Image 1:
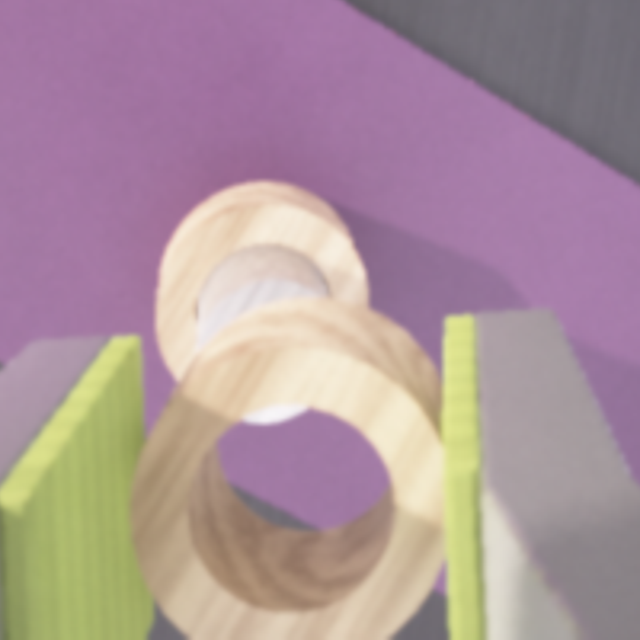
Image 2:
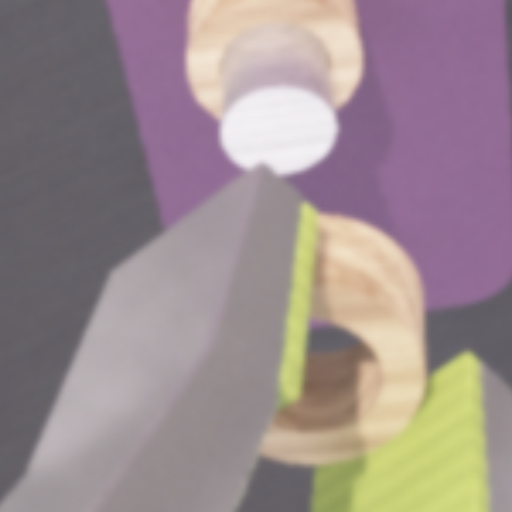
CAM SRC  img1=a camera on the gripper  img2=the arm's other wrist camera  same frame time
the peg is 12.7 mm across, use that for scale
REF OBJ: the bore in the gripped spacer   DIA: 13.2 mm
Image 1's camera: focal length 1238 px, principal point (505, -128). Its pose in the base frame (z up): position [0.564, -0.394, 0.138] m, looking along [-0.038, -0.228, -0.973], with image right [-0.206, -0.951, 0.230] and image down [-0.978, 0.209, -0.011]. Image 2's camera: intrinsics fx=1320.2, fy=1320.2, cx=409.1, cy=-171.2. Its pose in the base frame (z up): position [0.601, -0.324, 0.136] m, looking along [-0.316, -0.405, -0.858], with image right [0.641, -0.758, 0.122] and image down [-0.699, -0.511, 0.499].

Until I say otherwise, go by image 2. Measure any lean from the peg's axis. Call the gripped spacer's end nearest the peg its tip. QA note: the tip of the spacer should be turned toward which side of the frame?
Left
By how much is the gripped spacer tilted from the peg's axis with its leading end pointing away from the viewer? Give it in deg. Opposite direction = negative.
+9
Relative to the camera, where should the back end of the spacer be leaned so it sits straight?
Away from the camera
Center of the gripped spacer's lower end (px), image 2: (317, 300)
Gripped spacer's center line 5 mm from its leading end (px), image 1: (301, 472)
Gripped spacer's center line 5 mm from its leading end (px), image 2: (313, 337)
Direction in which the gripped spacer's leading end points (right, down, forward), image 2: [0.00, -0.37, 0.93]
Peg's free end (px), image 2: (279, 131)
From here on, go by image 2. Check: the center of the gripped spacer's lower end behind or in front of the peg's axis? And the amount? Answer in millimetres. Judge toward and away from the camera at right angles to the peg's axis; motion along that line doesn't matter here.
0 mm
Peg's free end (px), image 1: (269, 351)
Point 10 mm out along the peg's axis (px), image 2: (282, 197)
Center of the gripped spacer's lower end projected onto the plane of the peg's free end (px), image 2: (304, 130)
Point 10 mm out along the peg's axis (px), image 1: (274, 395)
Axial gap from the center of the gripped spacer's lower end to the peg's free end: 24 mm
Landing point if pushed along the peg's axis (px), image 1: (290, 325)
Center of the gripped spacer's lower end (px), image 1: (310, 439)
